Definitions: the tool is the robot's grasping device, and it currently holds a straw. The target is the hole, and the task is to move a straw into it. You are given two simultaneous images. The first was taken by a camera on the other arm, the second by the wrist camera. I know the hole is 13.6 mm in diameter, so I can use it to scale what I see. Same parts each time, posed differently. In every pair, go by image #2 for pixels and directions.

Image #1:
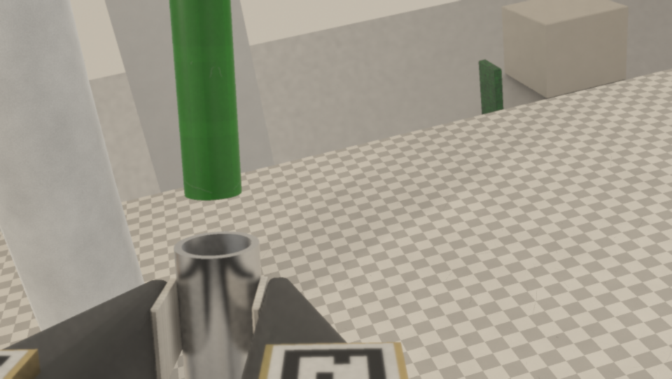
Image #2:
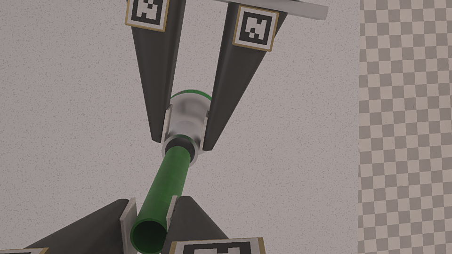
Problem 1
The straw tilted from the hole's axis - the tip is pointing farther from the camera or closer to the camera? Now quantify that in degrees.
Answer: 0 degrees
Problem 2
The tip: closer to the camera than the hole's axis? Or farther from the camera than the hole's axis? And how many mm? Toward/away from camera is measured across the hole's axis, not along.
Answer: 0 mm
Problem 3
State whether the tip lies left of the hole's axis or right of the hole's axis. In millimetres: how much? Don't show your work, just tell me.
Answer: 0 mm
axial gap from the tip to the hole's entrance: 10 mm

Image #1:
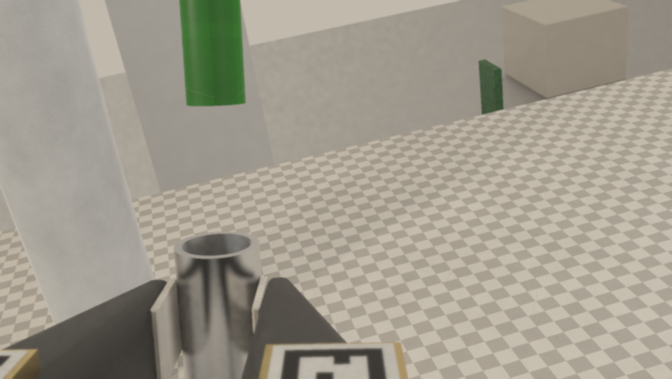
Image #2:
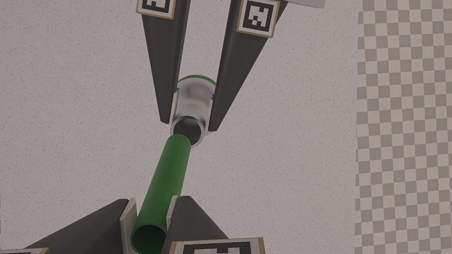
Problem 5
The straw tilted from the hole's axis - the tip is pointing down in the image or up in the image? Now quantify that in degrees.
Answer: 3 degrees up
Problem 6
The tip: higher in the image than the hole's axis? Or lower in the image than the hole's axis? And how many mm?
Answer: 1 mm higher
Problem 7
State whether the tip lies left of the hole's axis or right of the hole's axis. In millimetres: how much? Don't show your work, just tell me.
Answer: 2 mm left
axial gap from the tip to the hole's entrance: 28 mm

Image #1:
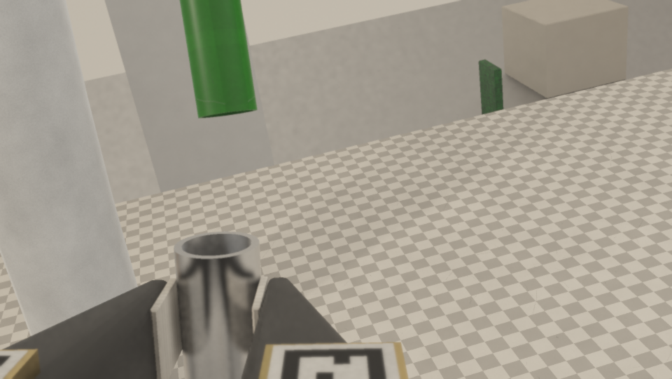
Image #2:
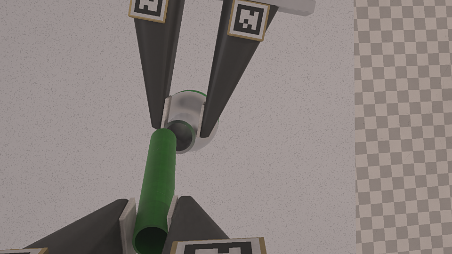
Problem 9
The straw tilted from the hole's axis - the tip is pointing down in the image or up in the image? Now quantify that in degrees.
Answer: 11 degrees up
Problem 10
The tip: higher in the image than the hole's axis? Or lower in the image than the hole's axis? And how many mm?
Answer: 3 mm higher
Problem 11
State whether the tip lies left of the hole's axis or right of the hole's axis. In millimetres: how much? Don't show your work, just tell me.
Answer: 4 mm left
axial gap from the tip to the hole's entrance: 26 mm
